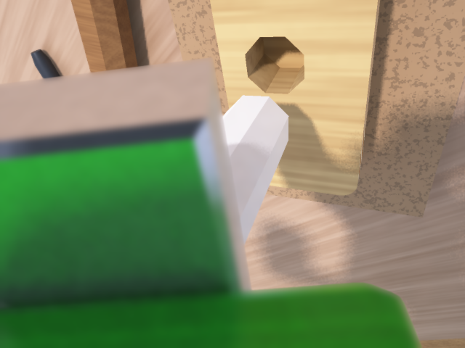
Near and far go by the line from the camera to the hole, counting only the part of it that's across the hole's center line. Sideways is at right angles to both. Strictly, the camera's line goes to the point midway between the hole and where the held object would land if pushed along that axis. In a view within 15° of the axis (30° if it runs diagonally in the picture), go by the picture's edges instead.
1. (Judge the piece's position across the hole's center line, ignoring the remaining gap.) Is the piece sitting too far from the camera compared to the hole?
Yes
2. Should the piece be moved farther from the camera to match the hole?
No
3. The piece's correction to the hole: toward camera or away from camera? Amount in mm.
Toward camera, 9.8 mm.
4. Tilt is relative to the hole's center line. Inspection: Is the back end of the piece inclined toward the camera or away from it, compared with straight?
The back end is inclined 9° toward the camera.
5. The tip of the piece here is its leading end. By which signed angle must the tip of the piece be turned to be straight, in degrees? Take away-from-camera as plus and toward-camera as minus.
-9°
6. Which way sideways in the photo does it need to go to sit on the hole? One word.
left
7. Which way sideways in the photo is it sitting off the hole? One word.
right
